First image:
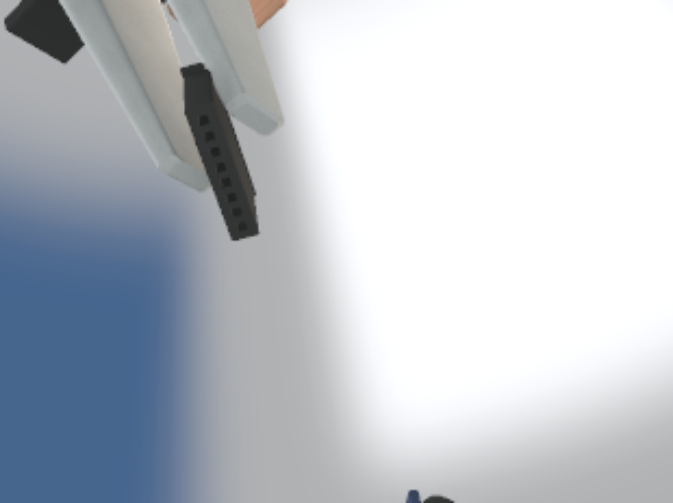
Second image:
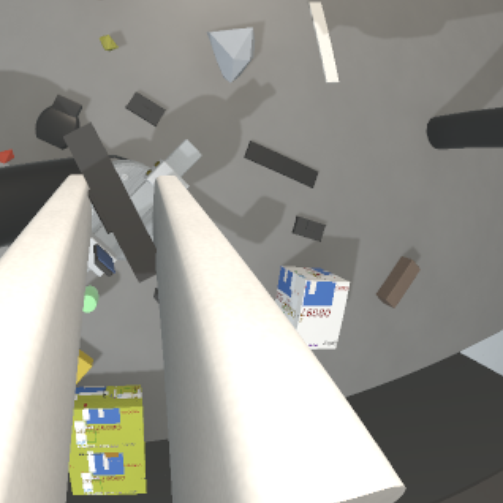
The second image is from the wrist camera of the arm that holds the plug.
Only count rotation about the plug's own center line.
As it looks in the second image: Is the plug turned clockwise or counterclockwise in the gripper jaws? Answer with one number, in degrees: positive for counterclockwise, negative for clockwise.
28

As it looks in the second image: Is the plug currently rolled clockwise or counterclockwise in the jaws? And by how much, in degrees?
Counterclockwise, 28°

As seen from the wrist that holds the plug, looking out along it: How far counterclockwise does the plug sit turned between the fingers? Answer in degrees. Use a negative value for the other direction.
28

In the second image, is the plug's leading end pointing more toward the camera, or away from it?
Away
